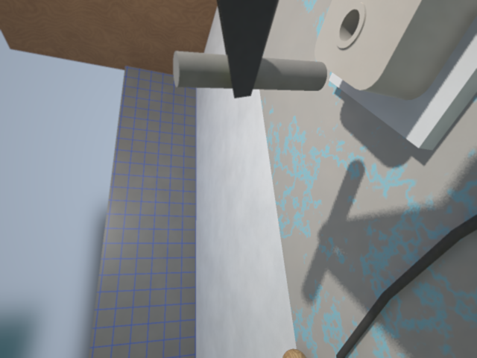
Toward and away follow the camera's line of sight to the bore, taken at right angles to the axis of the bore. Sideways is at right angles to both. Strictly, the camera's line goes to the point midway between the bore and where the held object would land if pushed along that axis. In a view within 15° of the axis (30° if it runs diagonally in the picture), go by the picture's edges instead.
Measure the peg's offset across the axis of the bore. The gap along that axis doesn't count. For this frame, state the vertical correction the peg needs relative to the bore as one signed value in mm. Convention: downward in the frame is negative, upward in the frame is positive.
+26.6 mm
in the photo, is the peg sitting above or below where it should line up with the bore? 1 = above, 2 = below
2
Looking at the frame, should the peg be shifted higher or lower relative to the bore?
Higher
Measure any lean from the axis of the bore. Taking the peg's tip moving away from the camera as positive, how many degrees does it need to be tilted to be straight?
-7°
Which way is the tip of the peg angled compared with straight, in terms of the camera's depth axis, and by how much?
Away from the camera, 7°
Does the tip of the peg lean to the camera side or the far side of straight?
It leans to the far side, by 7°.
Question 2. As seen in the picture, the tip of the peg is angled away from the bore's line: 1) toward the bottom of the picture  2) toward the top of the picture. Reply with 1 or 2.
2
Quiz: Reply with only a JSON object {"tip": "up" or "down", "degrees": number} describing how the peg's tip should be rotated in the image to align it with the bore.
{"tip": "down", "degrees": 7}
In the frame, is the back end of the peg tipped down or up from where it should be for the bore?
down
